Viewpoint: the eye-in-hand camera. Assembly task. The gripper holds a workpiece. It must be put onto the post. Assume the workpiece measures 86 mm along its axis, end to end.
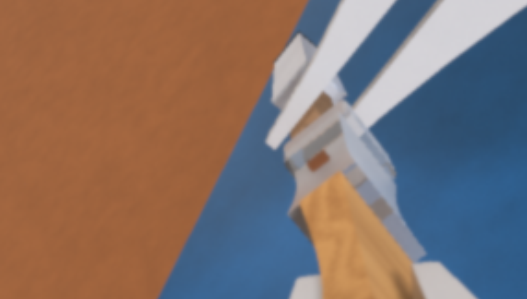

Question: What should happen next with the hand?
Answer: Tilt the workpiece's rear end 2.7° up in the image, pivoting on its leading end. Roll it 11.9° counterclockwise, as seen from its rear end. Shift the workpiece 1.8 mm left and 2.2 mm down in the image. Then slide it straight on.
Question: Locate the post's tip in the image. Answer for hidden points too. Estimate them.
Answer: (317, 137)
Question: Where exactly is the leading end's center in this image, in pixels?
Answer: (336, 152)
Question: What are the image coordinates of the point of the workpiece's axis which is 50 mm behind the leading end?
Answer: (364, 259)
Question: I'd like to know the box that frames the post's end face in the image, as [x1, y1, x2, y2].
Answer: [300, 120, 335, 154]
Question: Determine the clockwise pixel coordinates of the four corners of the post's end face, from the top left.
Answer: (316, 120), (335, 136), (319, 154), (300, 139)
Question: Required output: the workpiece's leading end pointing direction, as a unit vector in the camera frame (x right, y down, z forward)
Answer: [0.02, -0.38, 0.93]
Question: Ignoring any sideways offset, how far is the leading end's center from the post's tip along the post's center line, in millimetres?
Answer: Can't tell exactly when looking along the axis: roughly 22 to 41 mm. A side view would settle it.
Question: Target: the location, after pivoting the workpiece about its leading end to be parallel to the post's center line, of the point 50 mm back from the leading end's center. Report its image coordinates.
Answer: (361, 237)
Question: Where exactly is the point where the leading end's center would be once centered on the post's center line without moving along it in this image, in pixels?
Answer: (324, 166)
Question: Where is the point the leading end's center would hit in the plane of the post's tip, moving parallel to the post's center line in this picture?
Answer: (328, 125)
